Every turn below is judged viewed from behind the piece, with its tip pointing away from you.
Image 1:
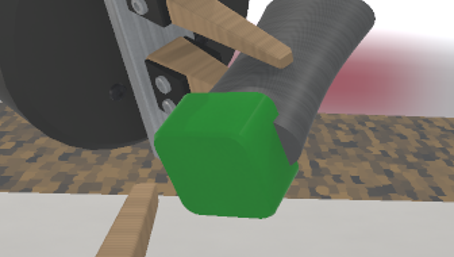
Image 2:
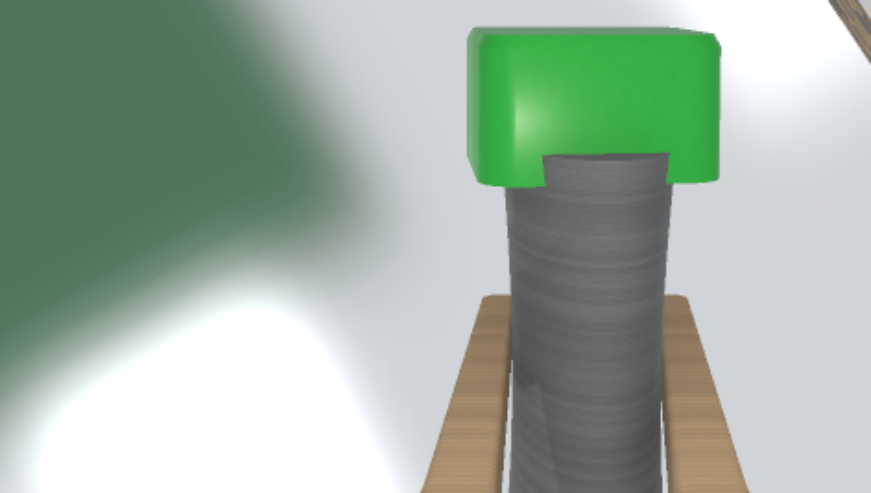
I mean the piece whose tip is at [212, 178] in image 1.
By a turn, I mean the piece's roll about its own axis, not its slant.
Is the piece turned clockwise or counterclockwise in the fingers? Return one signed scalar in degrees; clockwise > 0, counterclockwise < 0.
9
